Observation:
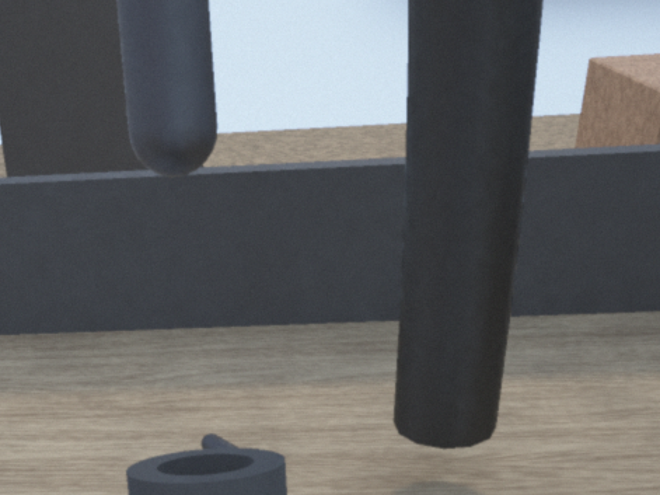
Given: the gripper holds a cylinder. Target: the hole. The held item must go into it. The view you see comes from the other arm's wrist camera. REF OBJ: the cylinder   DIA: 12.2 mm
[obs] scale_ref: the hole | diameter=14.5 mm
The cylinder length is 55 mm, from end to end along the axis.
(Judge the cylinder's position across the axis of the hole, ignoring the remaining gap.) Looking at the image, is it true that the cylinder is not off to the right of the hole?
Yes
